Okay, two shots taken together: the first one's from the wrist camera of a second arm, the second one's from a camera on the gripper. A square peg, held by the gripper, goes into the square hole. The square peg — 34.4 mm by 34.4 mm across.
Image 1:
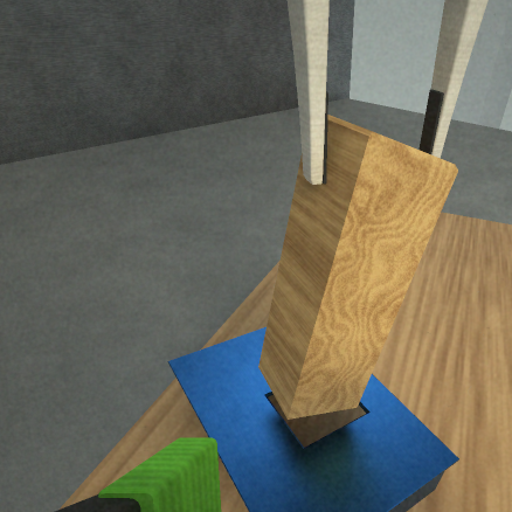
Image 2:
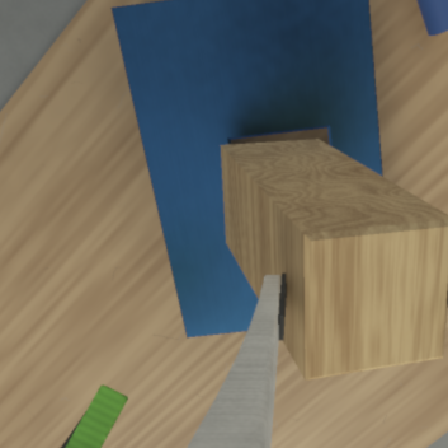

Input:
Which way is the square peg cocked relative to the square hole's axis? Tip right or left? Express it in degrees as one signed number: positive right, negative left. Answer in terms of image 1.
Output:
-14
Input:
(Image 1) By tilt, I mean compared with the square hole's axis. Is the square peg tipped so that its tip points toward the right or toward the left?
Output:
Its tip points toward the left.
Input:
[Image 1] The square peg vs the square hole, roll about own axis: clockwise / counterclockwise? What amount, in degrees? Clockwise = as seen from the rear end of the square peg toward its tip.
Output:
7° clockwise
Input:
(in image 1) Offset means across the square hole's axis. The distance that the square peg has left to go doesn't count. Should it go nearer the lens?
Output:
No
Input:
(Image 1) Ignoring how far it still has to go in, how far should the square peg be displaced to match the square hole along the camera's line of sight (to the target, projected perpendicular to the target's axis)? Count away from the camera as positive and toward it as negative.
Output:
+1.6 mm
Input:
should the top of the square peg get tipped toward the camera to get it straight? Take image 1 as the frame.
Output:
yes
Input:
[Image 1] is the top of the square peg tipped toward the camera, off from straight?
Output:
no
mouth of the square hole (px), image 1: [316, 403]
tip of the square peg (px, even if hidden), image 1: [307, 389]
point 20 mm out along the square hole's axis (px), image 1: [316, 374]
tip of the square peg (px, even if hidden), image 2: [270, 190]
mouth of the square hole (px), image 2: [285, 181]
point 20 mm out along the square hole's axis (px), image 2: [283, 198]
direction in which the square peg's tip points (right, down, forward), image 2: [-0.29, -0.37, 0.88]
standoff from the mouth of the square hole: 1.21 cm
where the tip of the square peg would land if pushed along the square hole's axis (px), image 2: [272, 180]
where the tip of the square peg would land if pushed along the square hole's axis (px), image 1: [307, 406]
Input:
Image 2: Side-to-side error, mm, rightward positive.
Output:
-4.8 mm
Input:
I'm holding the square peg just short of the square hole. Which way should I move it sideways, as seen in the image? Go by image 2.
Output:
Right.
